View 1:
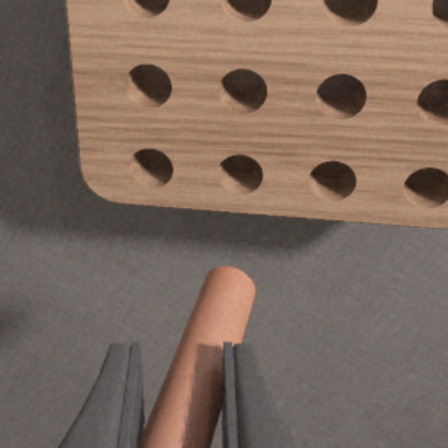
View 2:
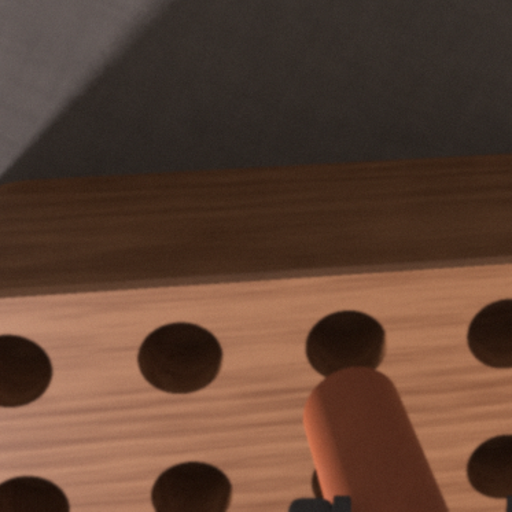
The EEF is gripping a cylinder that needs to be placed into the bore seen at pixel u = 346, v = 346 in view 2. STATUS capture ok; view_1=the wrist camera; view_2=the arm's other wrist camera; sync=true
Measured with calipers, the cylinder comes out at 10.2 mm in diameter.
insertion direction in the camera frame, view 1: [0.13, -0.39, 0.91]
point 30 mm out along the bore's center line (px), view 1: [227, 258]
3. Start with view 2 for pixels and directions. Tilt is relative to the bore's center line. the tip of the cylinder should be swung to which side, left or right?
right
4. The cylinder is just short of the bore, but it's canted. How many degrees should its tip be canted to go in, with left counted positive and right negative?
-9°
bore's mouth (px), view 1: [240, 174]
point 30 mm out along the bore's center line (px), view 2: [358, 511]
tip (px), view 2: [352, 410]
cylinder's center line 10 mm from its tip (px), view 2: [372, 468]
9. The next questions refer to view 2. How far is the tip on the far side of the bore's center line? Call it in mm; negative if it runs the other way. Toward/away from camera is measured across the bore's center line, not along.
-9.6
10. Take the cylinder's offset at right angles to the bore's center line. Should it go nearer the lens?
No
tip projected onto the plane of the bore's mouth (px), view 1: [240, 210]
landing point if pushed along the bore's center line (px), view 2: [342, 279]
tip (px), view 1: [229, 286]
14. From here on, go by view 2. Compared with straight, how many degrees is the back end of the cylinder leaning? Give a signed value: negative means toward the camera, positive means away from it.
-3°
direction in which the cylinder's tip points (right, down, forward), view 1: [0.28, -0.43, 0.86]
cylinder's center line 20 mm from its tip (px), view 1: [201, 369]
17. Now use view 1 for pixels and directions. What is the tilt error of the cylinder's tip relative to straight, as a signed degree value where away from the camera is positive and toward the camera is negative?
-4°
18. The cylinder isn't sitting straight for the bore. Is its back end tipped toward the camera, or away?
Away
